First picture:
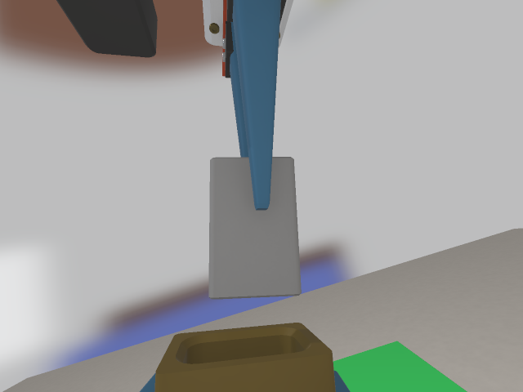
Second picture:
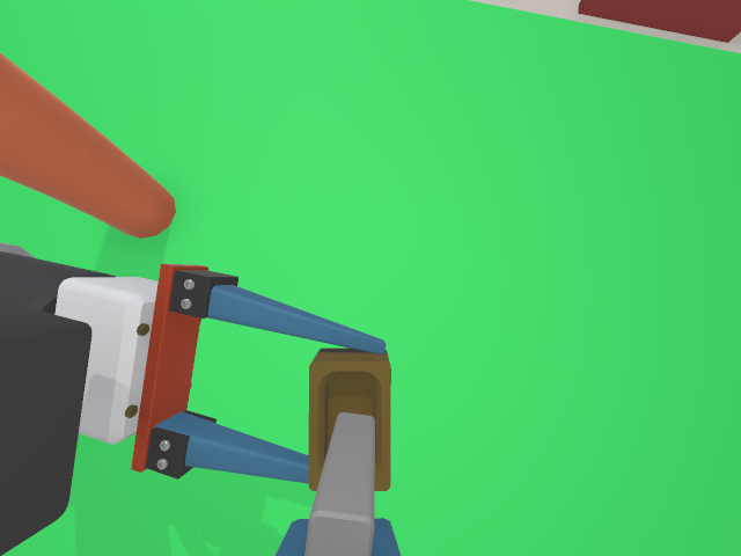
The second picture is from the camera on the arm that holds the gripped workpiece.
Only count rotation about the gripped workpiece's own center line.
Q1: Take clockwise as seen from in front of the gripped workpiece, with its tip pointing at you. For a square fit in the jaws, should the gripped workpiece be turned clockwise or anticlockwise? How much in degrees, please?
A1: Clockwise, 6°
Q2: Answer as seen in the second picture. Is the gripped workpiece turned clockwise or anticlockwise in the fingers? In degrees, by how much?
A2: Clockwise, 6°
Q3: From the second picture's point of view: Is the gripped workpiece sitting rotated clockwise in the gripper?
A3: Yes
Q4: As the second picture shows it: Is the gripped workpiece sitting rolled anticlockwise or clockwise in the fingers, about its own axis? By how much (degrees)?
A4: Clockwise, 6°
